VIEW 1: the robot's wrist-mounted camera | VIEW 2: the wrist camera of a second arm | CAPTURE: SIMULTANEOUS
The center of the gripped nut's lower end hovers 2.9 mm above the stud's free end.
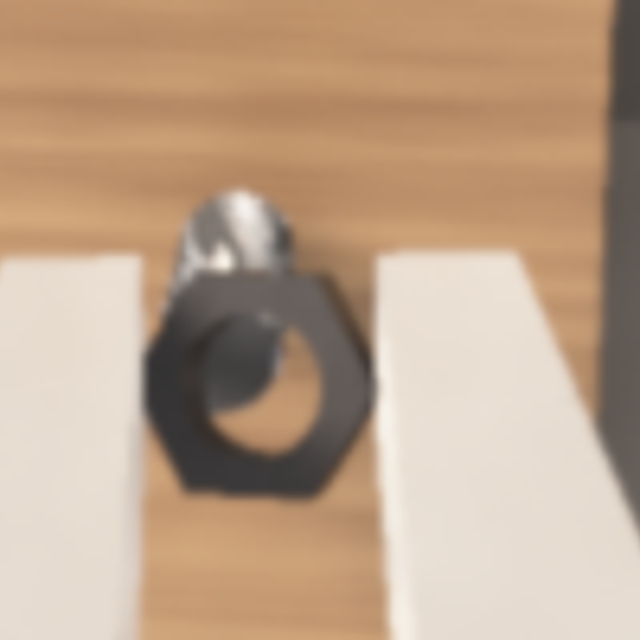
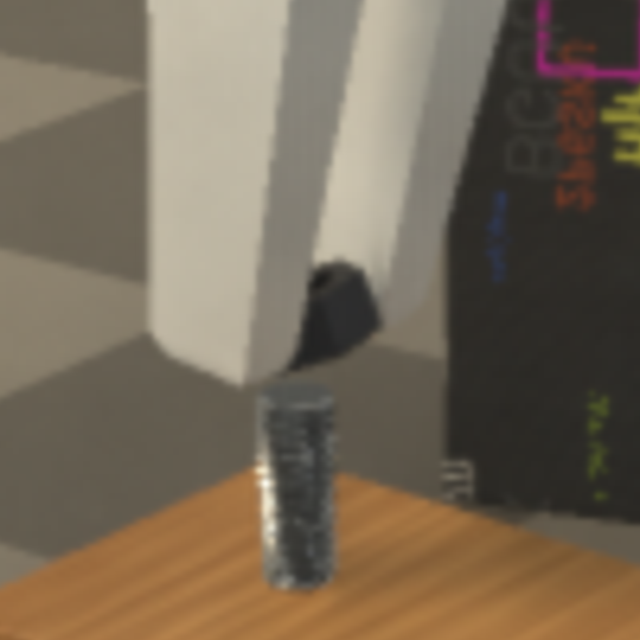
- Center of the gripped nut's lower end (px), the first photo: [269, 379]
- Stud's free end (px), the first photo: [218, 355]
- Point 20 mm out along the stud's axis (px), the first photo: [188, 524]
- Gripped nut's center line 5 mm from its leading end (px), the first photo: [250, 385]
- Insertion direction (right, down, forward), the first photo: [0.08, -0.11, 0.99]
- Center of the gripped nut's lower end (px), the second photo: [315, 348]
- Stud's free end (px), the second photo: [296, 393]
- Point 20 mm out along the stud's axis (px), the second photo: [291, 141]
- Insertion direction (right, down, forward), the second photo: [0.06, 0.90, 0.43]
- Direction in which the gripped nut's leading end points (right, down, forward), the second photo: [0.35, 0.89, 0.31]
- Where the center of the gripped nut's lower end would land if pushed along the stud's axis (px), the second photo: [316, 383]
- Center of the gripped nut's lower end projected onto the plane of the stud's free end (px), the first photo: [272, 357]
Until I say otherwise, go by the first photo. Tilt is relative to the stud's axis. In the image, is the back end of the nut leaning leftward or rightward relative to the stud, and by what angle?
Leftward, 9°
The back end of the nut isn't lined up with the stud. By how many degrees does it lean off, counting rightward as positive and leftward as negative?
-9°
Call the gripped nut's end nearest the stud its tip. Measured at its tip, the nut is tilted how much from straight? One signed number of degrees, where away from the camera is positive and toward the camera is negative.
+15°
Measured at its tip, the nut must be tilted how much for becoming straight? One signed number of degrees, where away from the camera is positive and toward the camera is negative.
-15°
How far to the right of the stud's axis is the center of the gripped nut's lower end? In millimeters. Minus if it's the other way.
2.5
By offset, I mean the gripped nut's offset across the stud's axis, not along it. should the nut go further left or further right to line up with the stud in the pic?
further left
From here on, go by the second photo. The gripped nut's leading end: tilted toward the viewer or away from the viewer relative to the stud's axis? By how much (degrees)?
Toward, 5°
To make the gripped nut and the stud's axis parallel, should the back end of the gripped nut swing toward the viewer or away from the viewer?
Toward
